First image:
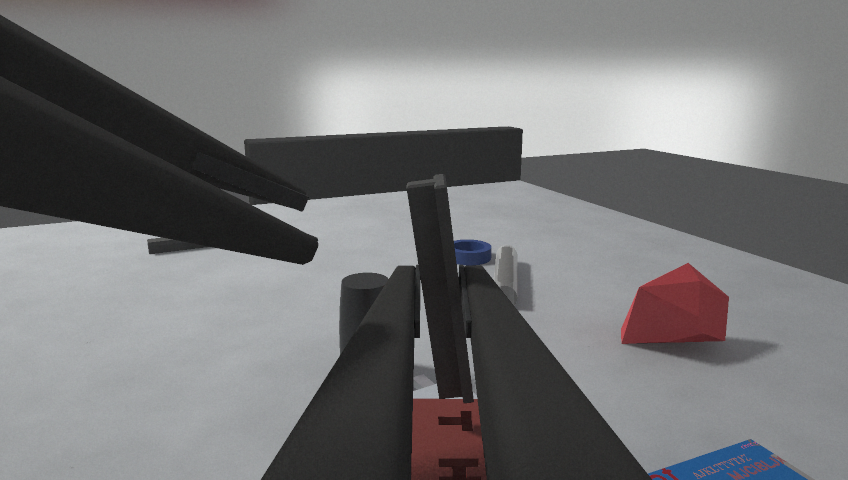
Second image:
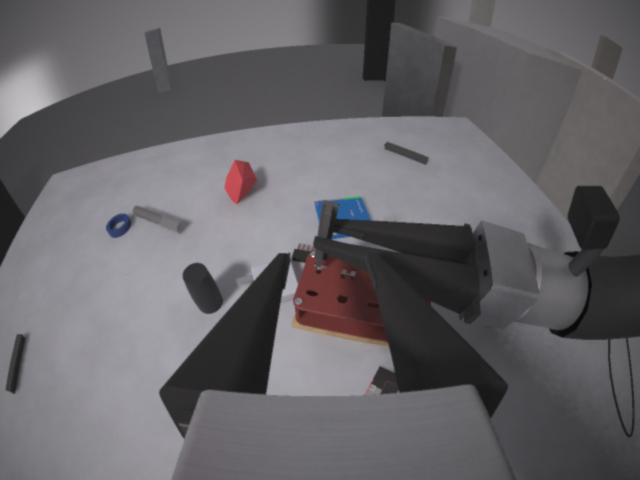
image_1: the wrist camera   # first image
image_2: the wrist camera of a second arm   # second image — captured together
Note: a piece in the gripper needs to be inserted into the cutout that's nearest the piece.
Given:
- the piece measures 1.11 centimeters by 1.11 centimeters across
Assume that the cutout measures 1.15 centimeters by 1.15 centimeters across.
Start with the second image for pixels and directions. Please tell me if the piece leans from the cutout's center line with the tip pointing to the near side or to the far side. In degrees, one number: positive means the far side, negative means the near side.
9

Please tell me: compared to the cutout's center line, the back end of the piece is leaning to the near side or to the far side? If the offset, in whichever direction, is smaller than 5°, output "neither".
near side

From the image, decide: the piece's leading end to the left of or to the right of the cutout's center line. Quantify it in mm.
right, 0.1 mm

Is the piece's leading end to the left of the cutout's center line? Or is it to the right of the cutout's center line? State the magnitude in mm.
right, 0.1 mm

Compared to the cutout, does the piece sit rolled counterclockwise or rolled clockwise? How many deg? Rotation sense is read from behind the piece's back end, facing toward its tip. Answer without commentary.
0°

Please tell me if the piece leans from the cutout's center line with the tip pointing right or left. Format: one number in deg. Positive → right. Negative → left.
-5

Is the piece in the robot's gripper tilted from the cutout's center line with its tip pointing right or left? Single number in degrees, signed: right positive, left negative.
-5
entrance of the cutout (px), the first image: (455, 420)
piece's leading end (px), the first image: (456, 394)
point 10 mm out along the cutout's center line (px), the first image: (456, 394)
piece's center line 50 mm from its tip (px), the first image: (436, 257)
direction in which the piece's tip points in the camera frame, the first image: [0.13, 0.91, 0.40]
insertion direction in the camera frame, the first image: [0.00, 0.96, 0.29]
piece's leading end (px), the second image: (319, 261)
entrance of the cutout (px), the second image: (319, 268)
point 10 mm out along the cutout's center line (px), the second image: (319, 261)
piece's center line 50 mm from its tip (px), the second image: (325, 228)
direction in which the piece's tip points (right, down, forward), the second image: [-0.09, 0.54, 0.84]
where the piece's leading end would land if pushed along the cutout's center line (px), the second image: (319, 268)
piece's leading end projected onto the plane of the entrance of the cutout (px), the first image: (455, 421)
